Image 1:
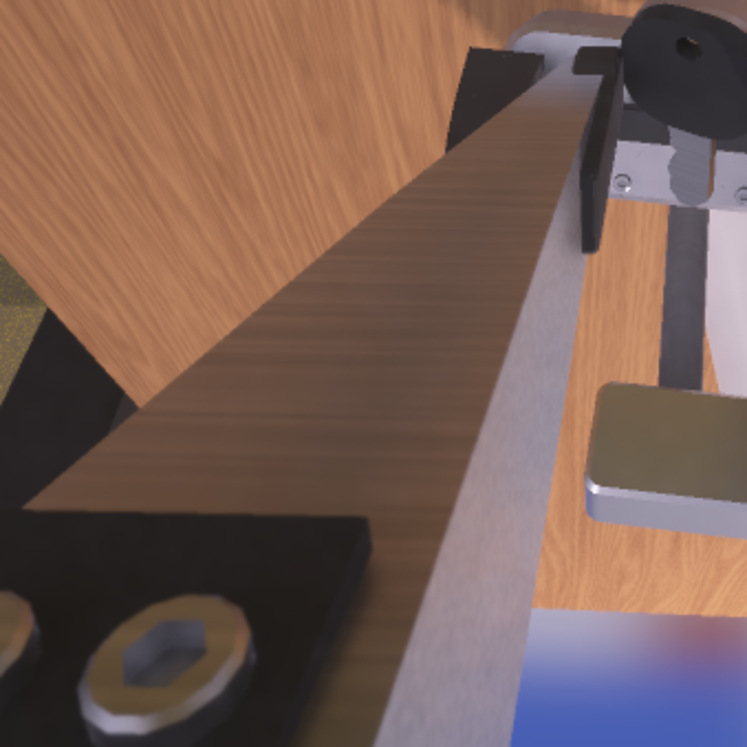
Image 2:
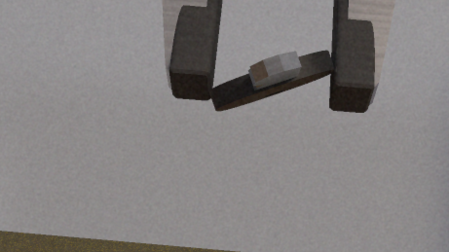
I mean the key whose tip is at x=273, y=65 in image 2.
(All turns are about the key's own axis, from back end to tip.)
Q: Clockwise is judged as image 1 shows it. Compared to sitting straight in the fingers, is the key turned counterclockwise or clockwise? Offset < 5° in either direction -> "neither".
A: Clockwise
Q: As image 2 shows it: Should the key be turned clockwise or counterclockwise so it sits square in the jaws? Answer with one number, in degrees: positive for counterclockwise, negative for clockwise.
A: -23
